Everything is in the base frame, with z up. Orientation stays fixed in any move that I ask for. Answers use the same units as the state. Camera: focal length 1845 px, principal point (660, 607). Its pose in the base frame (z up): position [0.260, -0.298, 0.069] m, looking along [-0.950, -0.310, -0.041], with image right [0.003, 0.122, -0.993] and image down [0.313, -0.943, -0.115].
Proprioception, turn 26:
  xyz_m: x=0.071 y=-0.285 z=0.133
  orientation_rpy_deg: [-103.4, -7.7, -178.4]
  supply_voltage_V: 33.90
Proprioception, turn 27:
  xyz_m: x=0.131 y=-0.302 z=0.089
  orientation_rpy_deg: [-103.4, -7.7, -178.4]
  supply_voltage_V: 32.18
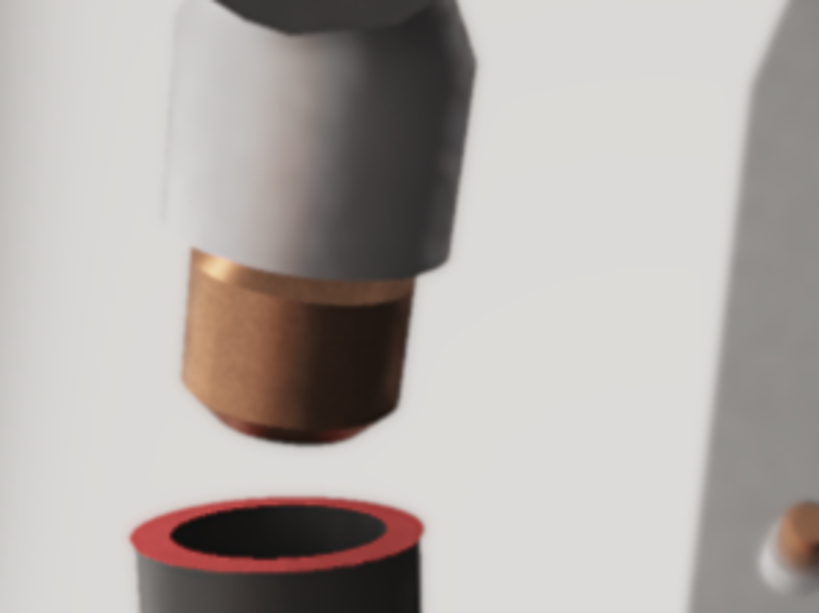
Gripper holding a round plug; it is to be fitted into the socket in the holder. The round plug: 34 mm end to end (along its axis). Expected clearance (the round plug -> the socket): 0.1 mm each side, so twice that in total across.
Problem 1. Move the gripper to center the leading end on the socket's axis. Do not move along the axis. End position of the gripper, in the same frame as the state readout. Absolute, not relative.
x=0.129 y=-0.302 z=0.090

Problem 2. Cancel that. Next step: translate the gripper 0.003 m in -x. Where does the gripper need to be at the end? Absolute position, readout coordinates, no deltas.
x=0.128 y=-0.302 z=0.089
